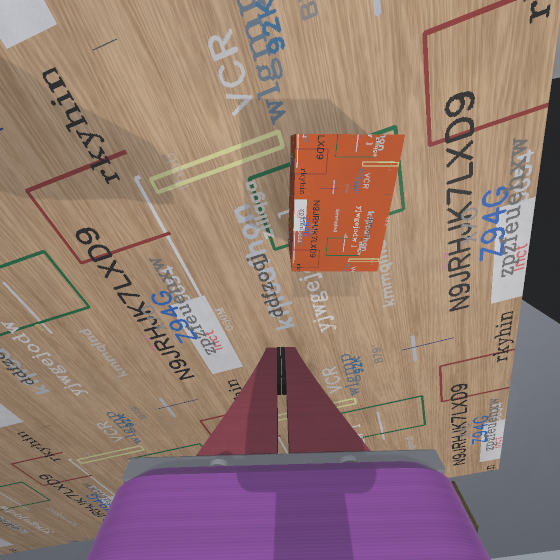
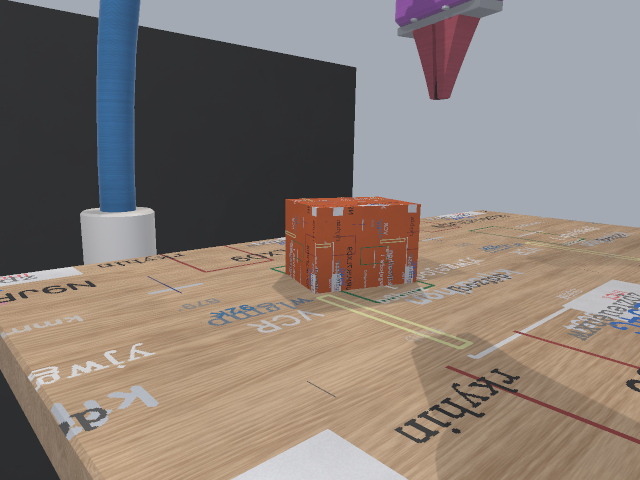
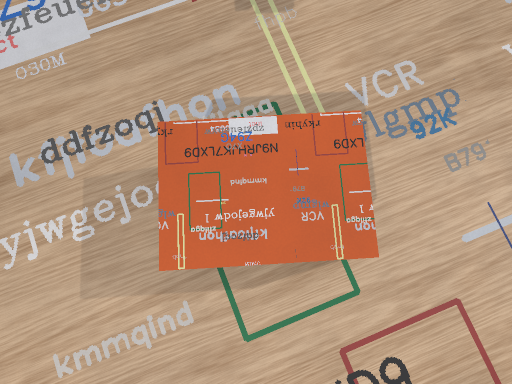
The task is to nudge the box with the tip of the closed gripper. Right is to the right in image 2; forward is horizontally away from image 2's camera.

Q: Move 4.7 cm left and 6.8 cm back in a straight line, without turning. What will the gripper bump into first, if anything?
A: Nothing
